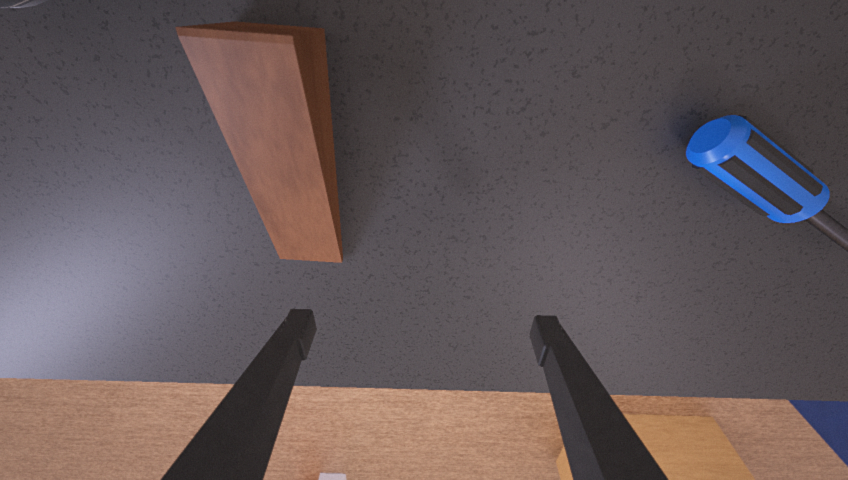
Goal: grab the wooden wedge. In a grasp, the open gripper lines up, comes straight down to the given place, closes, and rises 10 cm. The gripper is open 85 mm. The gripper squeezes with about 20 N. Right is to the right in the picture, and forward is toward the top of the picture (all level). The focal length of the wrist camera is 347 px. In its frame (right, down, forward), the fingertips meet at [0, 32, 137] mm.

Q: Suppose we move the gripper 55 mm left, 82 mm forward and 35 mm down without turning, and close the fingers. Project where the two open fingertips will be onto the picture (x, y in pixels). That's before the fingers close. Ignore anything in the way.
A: [144, 76] and [389, 82]

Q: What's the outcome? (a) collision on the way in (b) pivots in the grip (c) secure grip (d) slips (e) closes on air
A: c
